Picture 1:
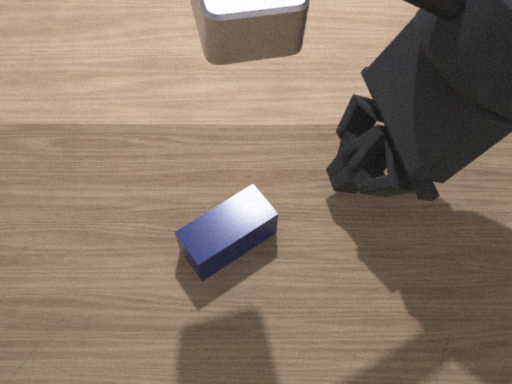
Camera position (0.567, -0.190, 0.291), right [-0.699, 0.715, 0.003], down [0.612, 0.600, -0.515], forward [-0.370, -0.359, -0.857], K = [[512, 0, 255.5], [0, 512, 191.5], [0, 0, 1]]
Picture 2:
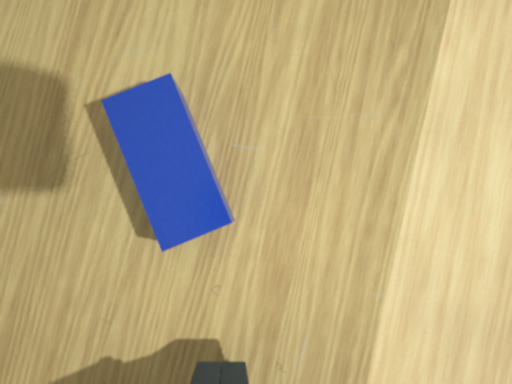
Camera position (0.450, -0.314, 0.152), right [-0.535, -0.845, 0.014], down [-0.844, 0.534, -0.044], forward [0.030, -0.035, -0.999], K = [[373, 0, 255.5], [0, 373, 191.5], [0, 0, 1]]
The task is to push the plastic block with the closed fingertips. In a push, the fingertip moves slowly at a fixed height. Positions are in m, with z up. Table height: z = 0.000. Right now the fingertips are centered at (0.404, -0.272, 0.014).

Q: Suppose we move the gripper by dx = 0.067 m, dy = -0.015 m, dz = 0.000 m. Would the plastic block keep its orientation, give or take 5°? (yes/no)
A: no

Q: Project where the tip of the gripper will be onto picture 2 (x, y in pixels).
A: (159, 201)

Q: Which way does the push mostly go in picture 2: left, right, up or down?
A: up

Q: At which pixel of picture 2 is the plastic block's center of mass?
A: (173, 165)
